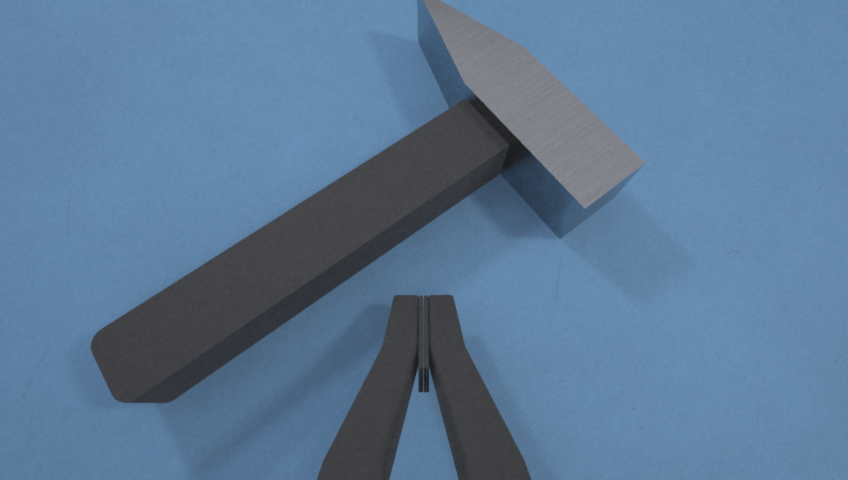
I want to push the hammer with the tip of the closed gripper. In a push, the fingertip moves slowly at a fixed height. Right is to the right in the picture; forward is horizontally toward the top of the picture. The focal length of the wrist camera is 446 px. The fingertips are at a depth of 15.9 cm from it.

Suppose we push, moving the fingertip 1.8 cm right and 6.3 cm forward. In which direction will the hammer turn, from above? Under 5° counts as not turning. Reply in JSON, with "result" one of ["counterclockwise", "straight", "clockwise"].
{"result": "clockwise"}
